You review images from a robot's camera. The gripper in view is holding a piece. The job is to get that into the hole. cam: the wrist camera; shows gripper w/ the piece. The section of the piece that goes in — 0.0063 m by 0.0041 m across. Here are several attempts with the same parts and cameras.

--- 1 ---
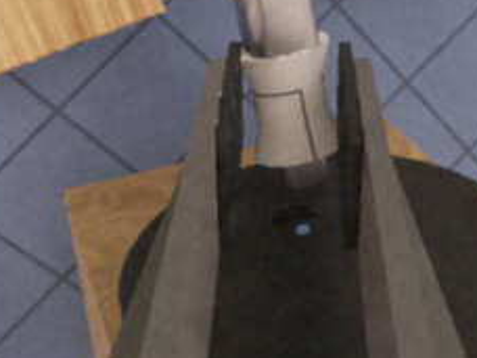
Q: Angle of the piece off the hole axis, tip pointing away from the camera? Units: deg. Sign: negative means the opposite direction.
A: -5
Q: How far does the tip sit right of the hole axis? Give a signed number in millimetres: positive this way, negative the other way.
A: 3
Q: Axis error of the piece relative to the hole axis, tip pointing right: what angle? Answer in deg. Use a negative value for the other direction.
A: 6
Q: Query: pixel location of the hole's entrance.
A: (290, 213)
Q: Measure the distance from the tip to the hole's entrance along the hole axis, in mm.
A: 3

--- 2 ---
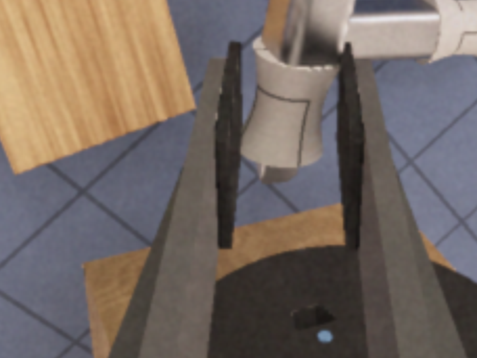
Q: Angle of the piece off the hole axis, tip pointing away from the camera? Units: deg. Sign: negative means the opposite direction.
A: 1
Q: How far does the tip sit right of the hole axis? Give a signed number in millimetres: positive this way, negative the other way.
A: -6
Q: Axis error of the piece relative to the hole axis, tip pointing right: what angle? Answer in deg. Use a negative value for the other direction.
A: -11
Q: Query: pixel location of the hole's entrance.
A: (311, 316)
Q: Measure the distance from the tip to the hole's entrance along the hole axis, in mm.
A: 22

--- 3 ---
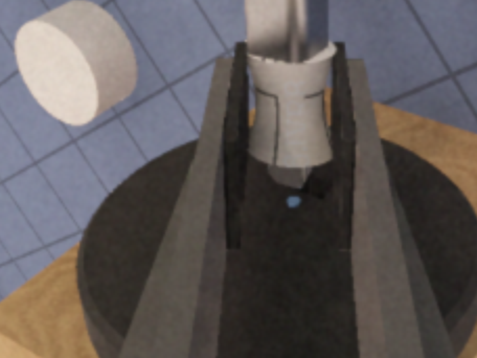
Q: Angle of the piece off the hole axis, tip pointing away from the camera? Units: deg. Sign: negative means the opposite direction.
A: -6
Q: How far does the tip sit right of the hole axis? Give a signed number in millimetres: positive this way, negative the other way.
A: -3
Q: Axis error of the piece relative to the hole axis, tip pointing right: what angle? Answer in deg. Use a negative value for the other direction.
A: -1
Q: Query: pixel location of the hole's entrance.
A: (312, 185)
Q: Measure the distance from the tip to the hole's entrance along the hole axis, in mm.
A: 3

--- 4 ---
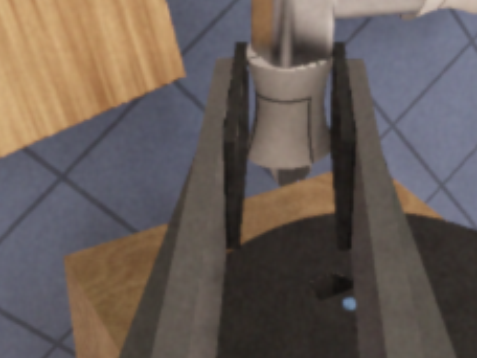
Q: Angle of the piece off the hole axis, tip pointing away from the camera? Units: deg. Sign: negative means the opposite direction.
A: 2
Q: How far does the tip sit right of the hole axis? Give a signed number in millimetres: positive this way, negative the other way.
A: -7
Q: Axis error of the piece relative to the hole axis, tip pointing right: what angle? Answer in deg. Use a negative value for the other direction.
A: -1
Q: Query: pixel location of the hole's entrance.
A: (330, 284)
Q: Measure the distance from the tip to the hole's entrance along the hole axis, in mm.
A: 12

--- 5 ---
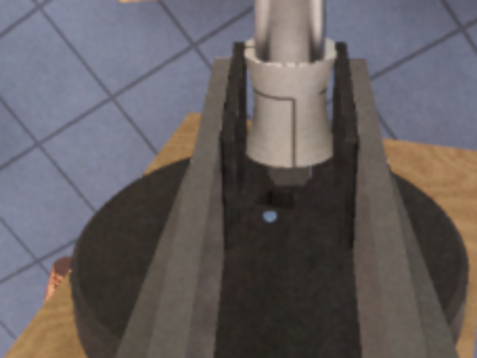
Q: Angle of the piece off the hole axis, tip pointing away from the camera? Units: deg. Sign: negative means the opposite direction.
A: 0
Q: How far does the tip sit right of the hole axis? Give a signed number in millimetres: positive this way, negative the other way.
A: 2
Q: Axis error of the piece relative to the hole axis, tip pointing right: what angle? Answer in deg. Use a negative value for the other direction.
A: 1
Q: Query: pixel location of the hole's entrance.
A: (278, 199)
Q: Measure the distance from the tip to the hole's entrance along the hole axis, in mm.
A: 7

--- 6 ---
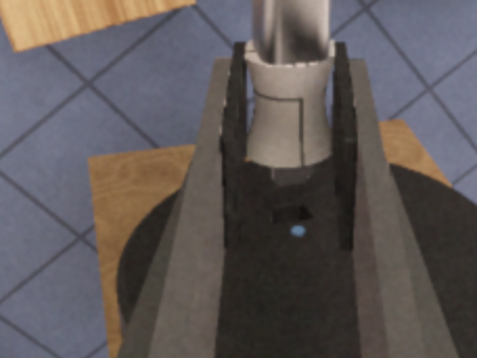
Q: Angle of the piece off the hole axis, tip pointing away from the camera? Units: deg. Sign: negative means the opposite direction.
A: 0
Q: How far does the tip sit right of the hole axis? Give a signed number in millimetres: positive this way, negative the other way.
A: 0
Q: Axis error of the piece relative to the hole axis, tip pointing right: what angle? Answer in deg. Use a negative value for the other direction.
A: 0
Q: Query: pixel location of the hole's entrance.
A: (289, 212)
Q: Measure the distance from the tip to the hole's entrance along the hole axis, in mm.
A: 6

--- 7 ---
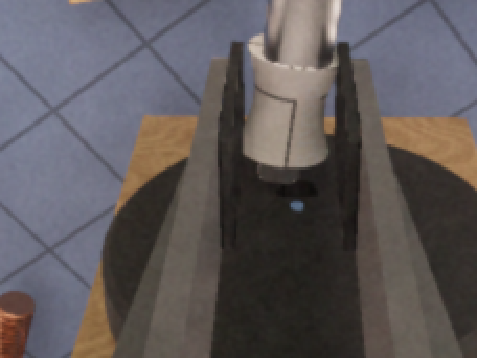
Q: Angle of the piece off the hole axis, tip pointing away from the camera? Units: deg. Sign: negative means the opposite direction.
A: 2
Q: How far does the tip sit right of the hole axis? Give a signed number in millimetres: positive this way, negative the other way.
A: -3
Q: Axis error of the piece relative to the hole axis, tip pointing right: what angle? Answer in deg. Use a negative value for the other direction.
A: -7
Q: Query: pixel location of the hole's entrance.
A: (296, 188)
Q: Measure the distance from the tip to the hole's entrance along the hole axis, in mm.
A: 2
